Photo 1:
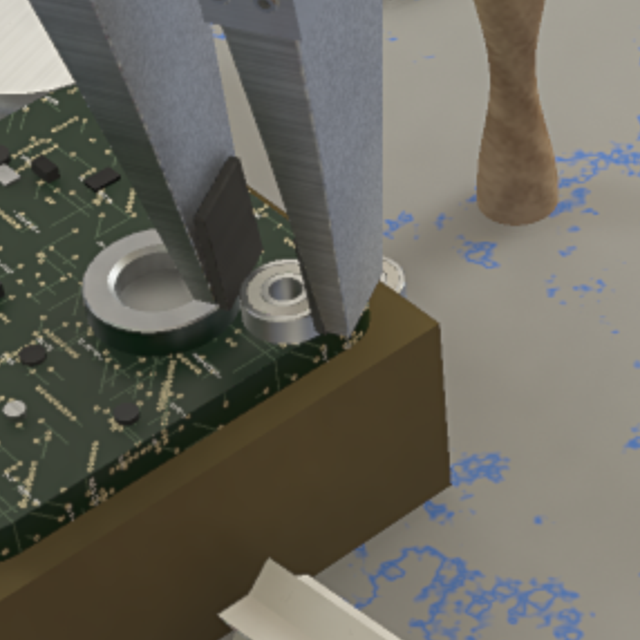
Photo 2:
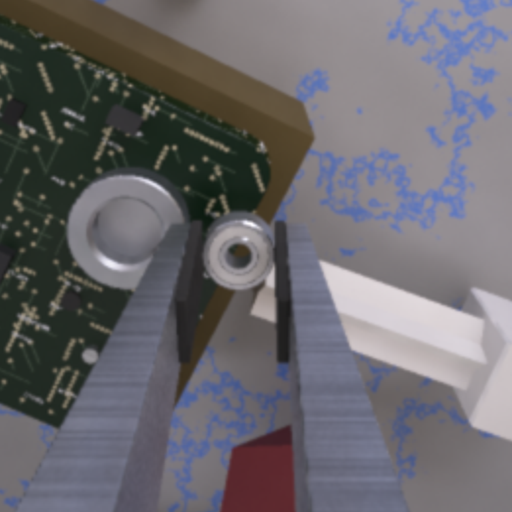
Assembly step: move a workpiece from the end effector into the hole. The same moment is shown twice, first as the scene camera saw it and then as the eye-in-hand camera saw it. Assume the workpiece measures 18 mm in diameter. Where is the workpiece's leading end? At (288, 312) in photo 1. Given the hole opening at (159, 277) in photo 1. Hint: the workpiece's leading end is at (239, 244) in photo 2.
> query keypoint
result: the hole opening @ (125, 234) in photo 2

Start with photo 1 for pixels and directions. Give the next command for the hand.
Move the workpiece 23.9 mm left and 17.5 mm away from the camera. Then push it straight in.

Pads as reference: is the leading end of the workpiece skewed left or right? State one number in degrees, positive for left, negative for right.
0
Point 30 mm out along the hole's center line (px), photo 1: (138, 156)
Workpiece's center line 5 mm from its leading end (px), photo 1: (286, 292)
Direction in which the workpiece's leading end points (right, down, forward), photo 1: [0.09, 0.69, 0.72]
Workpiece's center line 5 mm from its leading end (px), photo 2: (238, 254)
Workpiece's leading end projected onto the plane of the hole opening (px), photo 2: (239, 242)
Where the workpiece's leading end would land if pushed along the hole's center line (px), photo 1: (289, 316)
